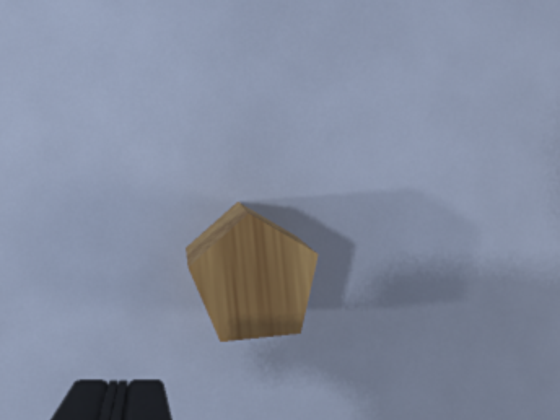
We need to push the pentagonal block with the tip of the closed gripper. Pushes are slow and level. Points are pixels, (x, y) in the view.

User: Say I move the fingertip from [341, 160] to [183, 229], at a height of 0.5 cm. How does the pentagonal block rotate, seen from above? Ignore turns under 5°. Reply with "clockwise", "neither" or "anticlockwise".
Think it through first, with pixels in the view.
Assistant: In the view, it goes mostly left.
The center of mass is at [248, 270]. Projected to the push's height, it's at [245, 263].
The push's line passes above the center of mass.
Pushing left, above the center of mass, turns it counterclockwise.
Answer: anticlockwise
